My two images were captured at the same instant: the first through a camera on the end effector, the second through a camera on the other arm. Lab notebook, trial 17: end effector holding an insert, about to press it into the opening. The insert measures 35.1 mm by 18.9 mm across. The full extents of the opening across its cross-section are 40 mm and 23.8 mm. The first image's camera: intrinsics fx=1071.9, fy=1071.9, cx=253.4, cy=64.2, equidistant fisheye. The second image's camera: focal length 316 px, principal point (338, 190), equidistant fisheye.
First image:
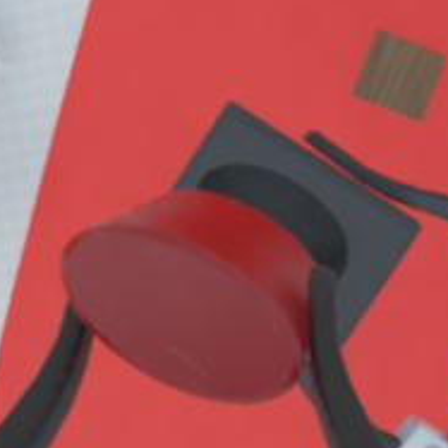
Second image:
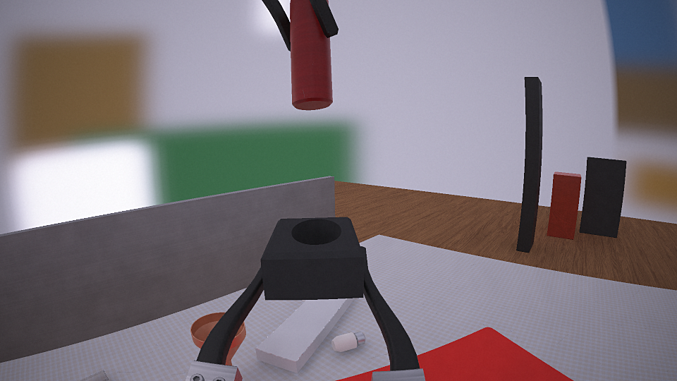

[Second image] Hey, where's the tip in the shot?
(312, 106)
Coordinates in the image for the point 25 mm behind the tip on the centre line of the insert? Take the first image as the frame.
(211, 279)
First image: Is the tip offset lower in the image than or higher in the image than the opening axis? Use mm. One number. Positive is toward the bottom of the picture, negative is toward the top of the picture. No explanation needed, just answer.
-2.3
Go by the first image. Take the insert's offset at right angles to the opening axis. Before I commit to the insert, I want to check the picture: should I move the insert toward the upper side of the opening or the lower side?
Move it toward the lower side in the picture.
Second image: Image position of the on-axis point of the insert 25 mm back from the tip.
(310, 55)
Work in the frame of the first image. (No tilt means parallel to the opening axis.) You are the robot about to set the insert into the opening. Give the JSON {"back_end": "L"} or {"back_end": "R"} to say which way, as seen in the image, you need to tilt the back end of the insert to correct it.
{"back_end": "R"}
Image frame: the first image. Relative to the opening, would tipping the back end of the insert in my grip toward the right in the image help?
Yes
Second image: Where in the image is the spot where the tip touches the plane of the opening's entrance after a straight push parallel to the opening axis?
(315, 227)
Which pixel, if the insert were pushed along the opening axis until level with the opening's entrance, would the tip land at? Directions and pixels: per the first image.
(253, 217)
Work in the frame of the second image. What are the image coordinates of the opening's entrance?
(316, 230)
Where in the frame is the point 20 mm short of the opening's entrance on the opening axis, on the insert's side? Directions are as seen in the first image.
(267, 239)
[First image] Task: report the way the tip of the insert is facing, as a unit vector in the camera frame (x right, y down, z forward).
[0.11, 0.03, 0.99]
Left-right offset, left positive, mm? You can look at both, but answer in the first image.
4.3 mm
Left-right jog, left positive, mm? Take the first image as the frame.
-4.3 mm
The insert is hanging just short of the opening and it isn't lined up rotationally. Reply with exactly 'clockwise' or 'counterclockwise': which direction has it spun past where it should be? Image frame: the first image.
counterclockwise
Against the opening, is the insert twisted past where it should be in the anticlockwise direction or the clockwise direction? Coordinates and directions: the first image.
anticlockwise
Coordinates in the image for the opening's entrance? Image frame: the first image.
(271, 227)
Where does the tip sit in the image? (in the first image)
(233, 255)
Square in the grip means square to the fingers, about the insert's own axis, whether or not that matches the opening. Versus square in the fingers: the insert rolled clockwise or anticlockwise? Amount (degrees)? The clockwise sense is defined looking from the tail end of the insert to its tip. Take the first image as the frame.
28 deg clockwise
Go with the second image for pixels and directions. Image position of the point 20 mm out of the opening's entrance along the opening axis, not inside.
(315, 189)
